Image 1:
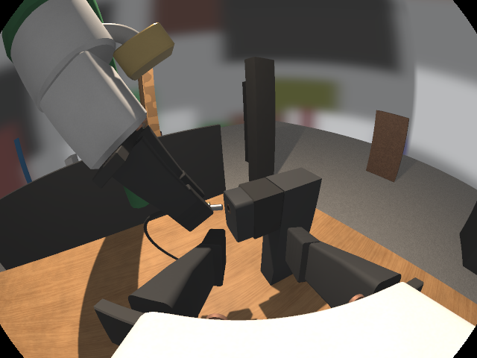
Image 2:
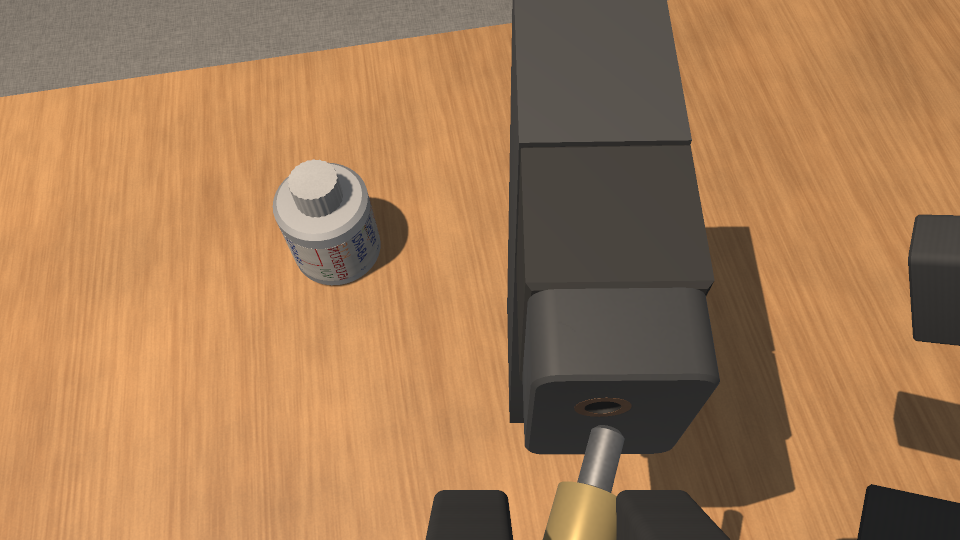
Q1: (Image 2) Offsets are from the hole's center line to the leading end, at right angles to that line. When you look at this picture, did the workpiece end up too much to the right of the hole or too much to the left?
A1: right
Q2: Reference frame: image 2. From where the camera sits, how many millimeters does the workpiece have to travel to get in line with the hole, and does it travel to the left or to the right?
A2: 0.7 mm, to the left
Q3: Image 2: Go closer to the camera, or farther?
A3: Farther.
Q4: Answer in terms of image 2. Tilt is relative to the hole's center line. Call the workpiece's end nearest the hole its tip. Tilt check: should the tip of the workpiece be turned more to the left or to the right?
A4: left
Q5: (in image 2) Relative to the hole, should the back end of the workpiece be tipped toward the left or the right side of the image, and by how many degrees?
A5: Toward the right side, 19 degrees
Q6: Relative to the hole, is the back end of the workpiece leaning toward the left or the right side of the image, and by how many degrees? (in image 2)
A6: Toward the left side, 19 degrees
